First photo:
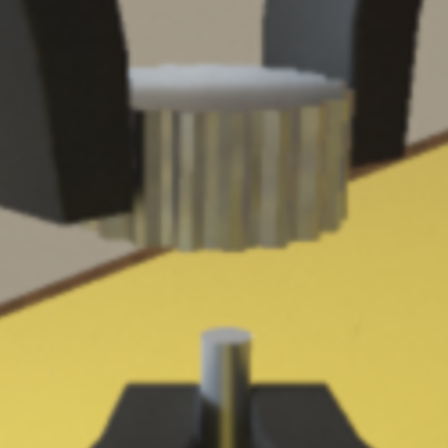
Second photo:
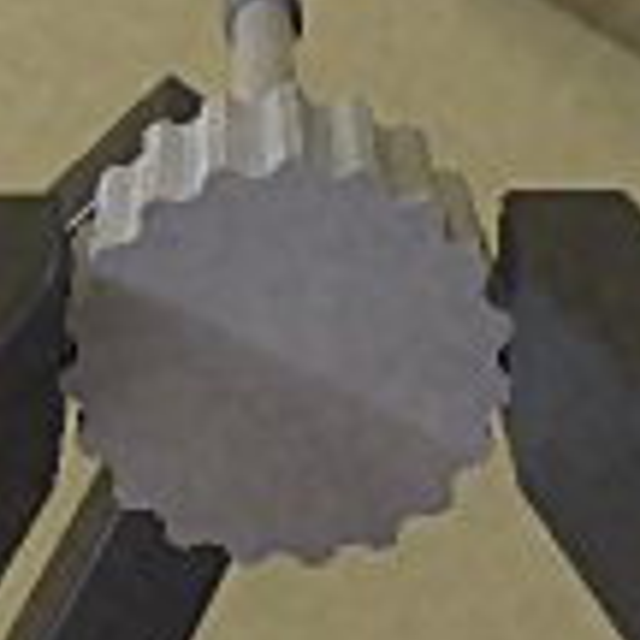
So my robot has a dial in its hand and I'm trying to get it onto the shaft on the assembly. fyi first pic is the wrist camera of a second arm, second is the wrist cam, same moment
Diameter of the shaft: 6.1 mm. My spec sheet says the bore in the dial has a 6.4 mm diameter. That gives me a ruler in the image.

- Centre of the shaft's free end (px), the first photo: (226, 335)
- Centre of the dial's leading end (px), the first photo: (208, 214)
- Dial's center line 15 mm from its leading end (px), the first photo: (210, 87)
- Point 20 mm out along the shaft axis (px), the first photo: (226, 170)
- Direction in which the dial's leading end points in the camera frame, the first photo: [-0.01, 0.93, 0.36]
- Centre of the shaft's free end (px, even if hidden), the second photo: (274, 255)
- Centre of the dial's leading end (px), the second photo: (281, 283)
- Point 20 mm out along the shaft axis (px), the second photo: (279, 357)
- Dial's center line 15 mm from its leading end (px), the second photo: (287, 370)
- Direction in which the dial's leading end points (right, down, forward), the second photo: [0.03, -0.38, 0.93]
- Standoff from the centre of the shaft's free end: 14.1 mm
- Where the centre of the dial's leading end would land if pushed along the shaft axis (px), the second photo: (277, 216)
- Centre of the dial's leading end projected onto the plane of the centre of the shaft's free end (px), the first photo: (209, 327)

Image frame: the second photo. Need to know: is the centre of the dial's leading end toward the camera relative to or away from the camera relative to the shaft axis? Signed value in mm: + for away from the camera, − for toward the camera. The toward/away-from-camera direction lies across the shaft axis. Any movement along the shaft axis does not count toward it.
-3.5

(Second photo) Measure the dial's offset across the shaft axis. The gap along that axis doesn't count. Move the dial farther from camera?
Yes

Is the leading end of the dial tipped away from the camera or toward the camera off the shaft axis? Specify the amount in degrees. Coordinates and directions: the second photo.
Toward, 1°
